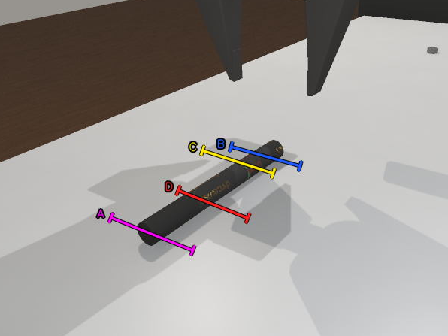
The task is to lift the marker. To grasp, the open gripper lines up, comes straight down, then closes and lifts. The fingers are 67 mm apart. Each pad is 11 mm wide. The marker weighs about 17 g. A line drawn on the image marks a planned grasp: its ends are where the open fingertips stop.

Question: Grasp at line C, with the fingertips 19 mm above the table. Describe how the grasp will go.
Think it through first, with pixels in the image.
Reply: Open fingertips: [202, 150] and [273, 173]
Way in: clear.
Between the pads: nothing. They close 3 mm short of it.
Answer: The fingers miss it, and close on air.
